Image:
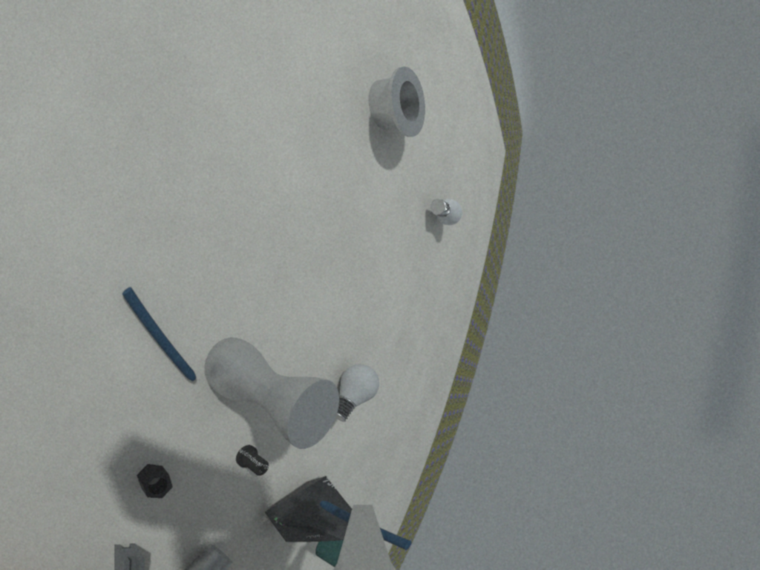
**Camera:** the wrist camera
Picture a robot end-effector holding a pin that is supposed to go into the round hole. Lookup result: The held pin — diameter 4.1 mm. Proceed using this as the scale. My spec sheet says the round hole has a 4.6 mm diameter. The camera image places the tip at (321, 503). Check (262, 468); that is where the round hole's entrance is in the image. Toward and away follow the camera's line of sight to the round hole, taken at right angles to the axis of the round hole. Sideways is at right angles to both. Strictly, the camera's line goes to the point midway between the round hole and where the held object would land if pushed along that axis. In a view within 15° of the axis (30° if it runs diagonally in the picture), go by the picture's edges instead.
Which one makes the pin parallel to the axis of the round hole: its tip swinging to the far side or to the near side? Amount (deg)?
near side, 12°
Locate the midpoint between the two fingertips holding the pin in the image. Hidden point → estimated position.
(363, 521)
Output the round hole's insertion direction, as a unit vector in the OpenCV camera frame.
[-0.85, -0.17, 0.50]
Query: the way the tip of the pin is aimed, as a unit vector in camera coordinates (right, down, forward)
[-0.80, 0.02, 0.60]
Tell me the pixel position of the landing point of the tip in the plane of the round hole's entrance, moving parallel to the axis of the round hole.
(267, 466)
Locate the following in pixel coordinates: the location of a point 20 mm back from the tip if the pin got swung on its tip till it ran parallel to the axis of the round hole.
(360, 525)
